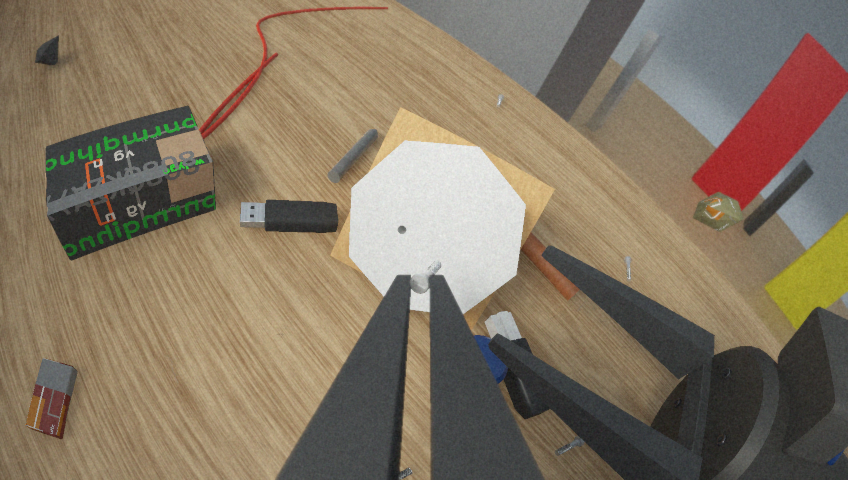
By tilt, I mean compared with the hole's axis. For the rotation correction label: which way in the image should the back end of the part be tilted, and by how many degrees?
Right, 9°

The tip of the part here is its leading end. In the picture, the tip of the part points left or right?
right

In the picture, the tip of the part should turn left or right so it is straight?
left

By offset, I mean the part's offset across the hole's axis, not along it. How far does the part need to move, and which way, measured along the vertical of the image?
4 mm toward the top

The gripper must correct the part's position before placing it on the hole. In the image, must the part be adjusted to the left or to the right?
To the left

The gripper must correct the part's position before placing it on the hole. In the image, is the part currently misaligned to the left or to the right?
To the right
